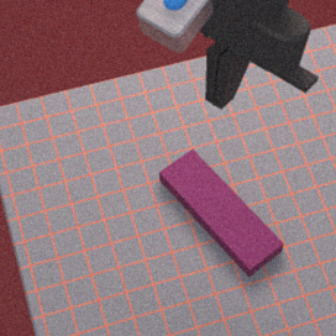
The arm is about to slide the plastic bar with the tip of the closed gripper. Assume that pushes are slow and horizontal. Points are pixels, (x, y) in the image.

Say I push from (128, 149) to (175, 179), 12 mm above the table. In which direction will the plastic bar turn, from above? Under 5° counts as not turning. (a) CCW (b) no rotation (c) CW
b
